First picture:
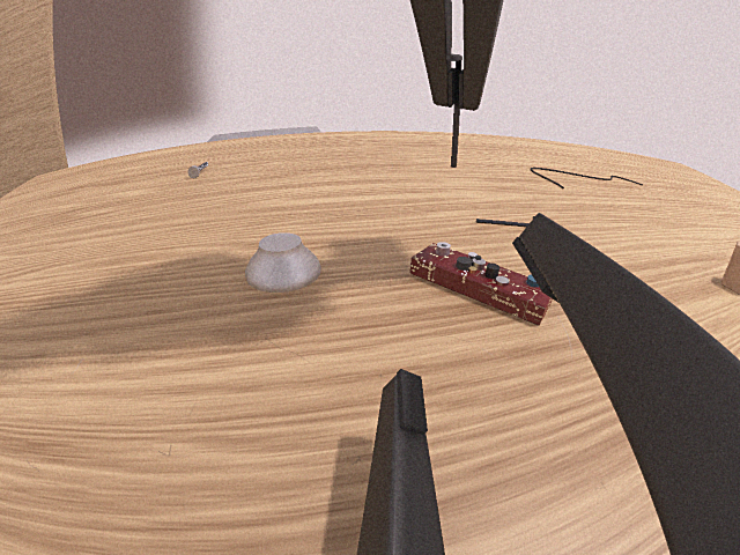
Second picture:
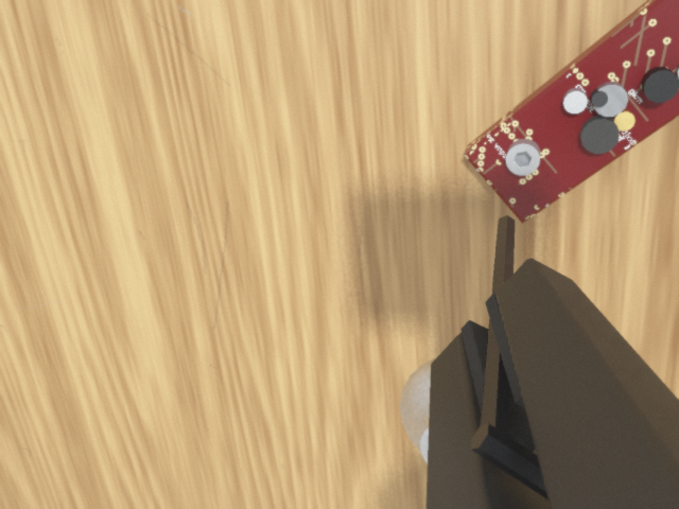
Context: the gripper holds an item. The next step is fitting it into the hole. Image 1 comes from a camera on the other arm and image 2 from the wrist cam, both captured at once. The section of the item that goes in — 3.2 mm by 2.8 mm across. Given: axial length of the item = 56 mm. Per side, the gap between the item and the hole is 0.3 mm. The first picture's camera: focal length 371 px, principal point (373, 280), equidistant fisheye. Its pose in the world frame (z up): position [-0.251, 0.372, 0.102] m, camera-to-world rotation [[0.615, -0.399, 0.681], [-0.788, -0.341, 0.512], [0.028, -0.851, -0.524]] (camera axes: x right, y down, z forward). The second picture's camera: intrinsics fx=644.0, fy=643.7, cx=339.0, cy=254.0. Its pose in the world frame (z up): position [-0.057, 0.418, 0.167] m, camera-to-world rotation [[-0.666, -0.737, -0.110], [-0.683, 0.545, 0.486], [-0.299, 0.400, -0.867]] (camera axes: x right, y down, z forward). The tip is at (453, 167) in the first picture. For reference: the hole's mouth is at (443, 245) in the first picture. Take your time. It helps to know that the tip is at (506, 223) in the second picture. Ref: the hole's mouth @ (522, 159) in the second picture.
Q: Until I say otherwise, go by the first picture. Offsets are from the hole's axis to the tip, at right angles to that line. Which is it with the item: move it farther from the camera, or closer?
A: Move it closer to the camera, 1 mm.
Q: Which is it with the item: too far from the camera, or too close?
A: Too far from the camera, 1 mm.
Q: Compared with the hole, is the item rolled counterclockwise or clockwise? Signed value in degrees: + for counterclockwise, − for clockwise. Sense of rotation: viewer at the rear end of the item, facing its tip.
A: 14
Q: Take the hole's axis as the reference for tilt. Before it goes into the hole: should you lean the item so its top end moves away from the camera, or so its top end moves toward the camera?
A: away
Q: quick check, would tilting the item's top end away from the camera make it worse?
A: no
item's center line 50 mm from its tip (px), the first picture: (458, 66)
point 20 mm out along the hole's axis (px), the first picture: (448, 210)
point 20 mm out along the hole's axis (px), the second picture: (517, 186)
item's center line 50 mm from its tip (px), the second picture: (494, 416)
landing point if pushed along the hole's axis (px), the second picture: (520, 156)
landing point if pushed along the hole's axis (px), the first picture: (444, 244)
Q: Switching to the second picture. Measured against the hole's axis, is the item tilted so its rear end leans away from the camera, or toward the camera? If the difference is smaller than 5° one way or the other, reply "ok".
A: ok
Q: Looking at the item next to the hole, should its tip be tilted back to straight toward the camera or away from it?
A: Its tip should be tilted back away from the camera.
